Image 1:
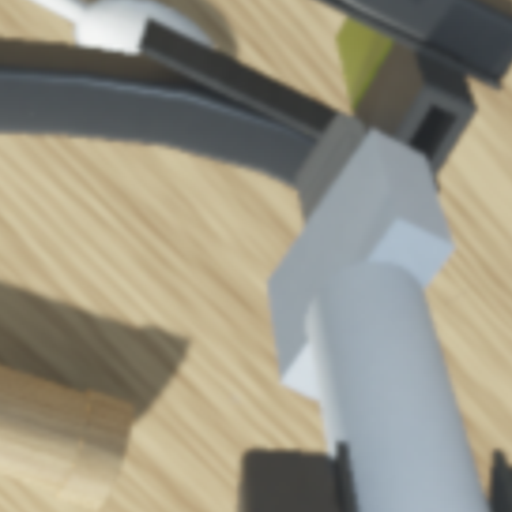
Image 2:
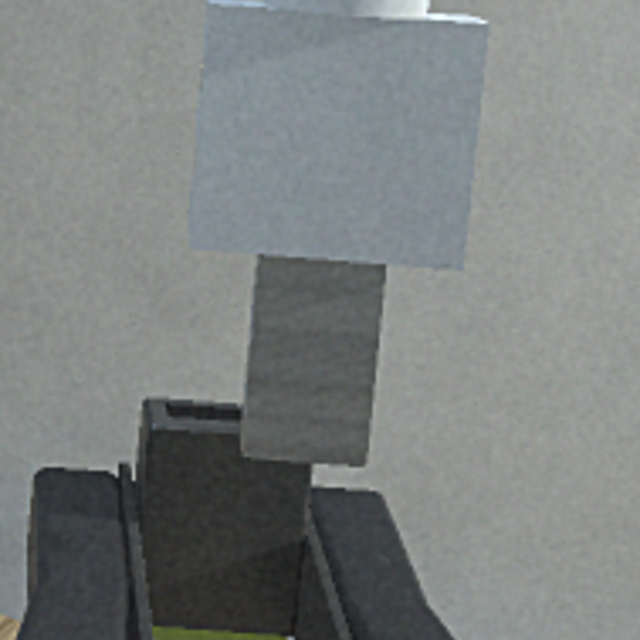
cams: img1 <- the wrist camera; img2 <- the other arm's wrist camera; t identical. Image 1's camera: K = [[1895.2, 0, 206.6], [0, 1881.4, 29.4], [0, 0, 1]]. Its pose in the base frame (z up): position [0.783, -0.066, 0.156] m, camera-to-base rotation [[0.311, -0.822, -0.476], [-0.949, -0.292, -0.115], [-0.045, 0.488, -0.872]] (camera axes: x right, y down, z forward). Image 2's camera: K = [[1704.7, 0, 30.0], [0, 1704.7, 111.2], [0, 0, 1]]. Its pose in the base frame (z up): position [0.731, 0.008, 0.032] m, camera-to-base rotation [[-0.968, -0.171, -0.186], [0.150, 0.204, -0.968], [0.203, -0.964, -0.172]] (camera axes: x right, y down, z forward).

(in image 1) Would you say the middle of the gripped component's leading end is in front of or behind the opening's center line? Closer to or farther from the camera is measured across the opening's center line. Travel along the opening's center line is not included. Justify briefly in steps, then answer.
Image 1: tip at [327, 148], opening at [422, 147]
Image 2: tip at [302, 456], opening at [228, 414]
Let g be the gap along the axis, d the offset away from image 1's camera, and s the offset to the right in image 1
s ≈ -9.6 mm
In image 1 it looks -2.5 mm out along the axis: 0.47 g + 0.88 d + 0.05 s = -2.5
In image 2 it looks -2.3 mm out along the axis: 0.95 g + 0.24 d + 0.21 s = -2.3
Solving: g = 0.3 mm, d = -2.5 mm
Answer: In front
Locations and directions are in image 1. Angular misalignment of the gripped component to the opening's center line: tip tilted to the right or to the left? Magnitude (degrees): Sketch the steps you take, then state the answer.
Tip at [327, 148]
50 mm back along its center line: [393, 430]
If it were straight, that would be at [380, 433]
The difference has a component of 13.5 px to the right
At about 12.65 px/mm, that's 13.5 / 12.65 = 1.1 mm
Its tail end leans asin(1.1 / 50) = 1° that way, so its tip points to the left
Answer: Left, 1°
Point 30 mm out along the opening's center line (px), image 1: [466, 299]
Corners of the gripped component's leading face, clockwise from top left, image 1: [339, 110], [359, 120], [315, 185], [295, 175]
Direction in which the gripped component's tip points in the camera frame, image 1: [-0.05, -0.39, 0.92]
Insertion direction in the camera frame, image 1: [-0.03, -0.40, 0.92]
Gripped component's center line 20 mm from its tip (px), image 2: [327, 188]
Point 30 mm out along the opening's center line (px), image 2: [268, 34]
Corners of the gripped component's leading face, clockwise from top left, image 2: [242, 446], [359, 456], [363, 467], [244, 457]
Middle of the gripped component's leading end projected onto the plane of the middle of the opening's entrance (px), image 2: [301, 459]
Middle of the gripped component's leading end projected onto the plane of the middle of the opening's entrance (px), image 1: [327, 147]
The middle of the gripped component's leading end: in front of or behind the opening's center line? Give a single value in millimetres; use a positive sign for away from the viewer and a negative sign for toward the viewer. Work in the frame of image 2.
-8.0
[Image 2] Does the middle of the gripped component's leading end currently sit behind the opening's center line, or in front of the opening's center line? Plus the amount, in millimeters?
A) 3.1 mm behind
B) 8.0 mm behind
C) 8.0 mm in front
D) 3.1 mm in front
C
